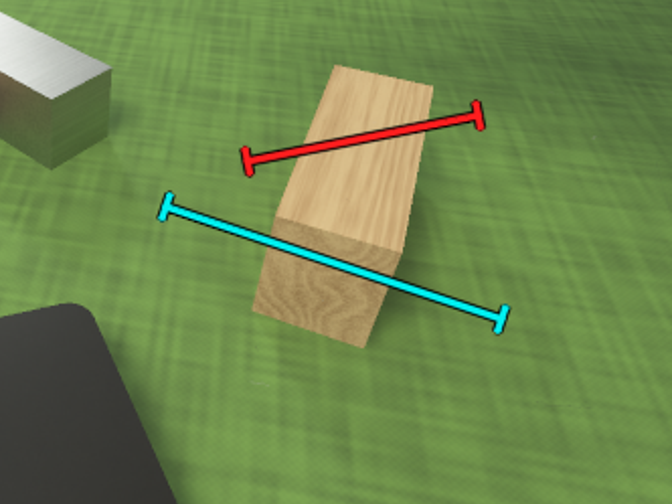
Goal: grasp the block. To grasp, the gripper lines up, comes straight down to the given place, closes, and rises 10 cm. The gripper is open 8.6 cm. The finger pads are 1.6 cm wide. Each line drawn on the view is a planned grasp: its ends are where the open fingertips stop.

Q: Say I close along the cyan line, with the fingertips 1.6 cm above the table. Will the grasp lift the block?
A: Yes.
